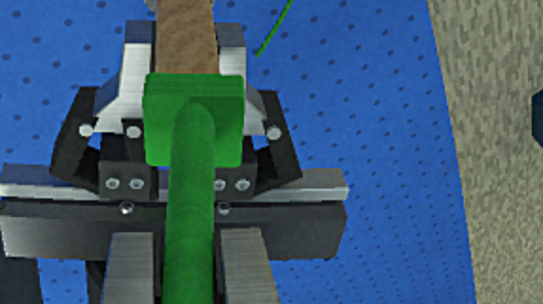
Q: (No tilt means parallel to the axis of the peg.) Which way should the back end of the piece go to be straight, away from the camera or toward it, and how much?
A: Away from the camera, 2 degrees.

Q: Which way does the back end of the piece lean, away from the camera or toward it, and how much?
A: Toward the camera, 2 degrees.

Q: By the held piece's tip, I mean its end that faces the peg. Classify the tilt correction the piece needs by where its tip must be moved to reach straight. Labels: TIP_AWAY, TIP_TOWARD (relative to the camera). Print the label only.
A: TIP_TOWARD

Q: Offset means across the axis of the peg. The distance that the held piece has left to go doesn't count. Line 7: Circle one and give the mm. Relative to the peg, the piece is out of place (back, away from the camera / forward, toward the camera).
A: Forward, toward the camera, 6 mm

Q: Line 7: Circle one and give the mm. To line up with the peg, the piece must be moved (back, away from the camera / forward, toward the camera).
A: Back, away from the camera, 6 mm

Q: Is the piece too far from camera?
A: No

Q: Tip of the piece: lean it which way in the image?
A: Left

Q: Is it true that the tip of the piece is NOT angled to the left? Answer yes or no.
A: yes

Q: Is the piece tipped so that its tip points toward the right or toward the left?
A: Its tip points toward the right.

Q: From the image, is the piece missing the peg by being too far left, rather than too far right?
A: No

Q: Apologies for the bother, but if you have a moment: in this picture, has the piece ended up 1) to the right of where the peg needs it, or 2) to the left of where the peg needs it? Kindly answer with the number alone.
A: 1

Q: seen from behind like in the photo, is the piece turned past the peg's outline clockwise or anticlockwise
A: anticlockwise

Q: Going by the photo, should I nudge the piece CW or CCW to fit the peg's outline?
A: Nudge it 4° CW.

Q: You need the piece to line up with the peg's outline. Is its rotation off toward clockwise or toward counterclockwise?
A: It's off toward counterclockwise.
